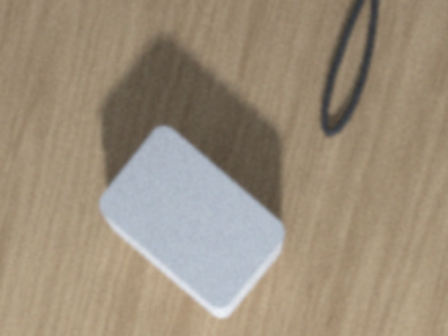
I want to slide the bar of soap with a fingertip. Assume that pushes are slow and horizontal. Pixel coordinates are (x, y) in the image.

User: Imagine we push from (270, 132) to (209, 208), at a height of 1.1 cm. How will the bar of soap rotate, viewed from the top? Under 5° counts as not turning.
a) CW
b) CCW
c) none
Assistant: c
